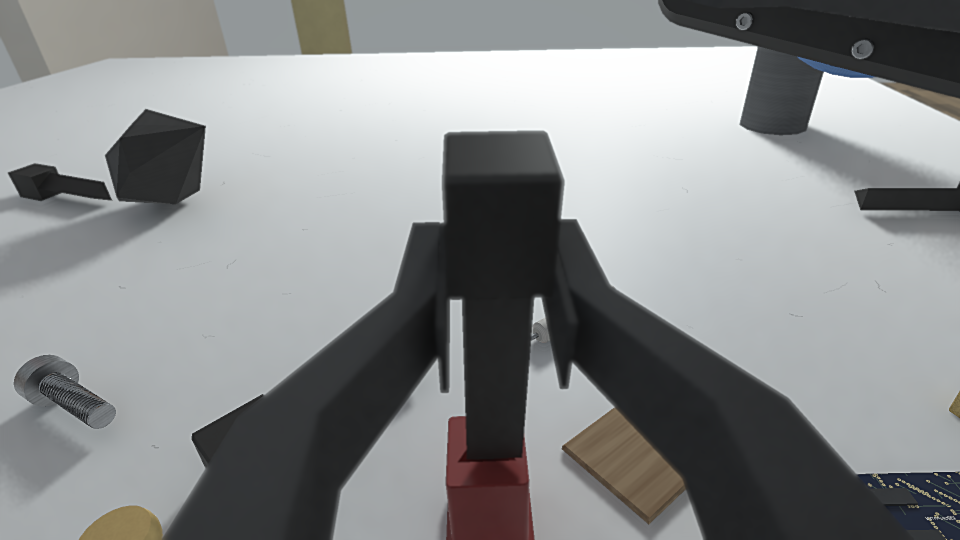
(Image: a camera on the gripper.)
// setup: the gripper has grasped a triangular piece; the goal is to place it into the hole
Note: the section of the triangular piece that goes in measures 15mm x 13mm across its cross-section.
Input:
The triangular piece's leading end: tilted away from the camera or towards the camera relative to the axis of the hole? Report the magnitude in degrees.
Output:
Away, 5°
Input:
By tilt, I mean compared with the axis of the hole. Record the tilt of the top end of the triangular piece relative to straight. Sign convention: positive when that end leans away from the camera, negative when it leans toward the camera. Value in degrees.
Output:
-5°
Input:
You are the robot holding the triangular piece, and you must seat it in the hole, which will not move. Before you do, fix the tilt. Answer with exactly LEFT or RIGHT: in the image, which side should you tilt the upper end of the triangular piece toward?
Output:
LEFT
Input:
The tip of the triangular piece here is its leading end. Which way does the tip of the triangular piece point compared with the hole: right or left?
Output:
Left
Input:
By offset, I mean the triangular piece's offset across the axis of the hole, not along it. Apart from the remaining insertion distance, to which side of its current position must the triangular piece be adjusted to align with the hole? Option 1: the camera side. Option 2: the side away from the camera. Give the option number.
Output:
2
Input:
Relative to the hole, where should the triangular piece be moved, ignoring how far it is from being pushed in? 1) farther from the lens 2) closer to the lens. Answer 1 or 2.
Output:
1
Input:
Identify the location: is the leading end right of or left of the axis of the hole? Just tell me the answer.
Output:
Right
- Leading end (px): [493, 444]
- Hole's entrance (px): [486, 447]
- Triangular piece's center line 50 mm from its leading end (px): [496, 306]
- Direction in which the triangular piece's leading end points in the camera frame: [0.00, 0.80, 0.60]
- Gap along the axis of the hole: 3 mm
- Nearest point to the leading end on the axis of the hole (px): [485, 441]
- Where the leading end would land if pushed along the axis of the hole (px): [493, 451]
